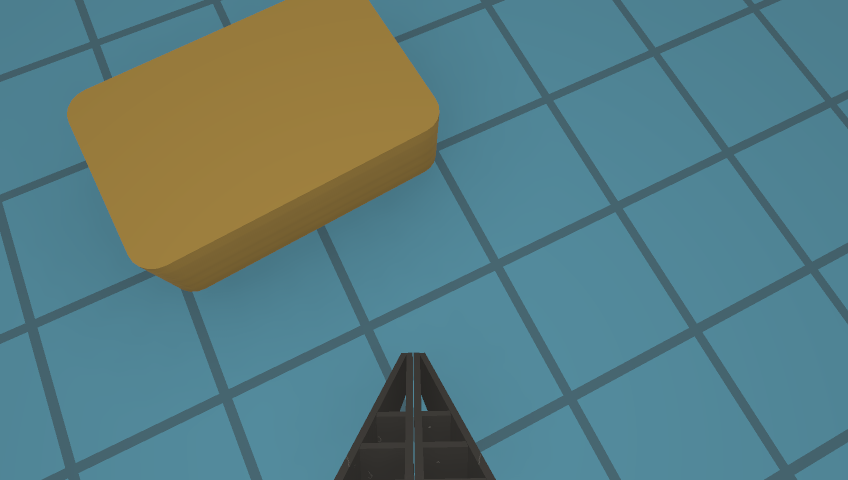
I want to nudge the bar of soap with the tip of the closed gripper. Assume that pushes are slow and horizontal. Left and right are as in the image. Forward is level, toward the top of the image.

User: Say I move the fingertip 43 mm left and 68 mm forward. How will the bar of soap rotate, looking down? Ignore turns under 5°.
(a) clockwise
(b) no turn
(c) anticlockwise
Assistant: b

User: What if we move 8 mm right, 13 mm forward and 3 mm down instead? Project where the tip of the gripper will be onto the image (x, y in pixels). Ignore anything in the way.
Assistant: (440, 323)

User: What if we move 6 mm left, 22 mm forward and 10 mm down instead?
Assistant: (394, 296)

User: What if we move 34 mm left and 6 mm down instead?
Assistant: (288, 372)

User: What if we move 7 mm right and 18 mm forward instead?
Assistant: (438, 305)

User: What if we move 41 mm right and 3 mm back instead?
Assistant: (570, 382)

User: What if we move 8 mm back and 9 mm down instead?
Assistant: (413, 403)

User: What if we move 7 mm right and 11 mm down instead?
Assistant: (439, 374)
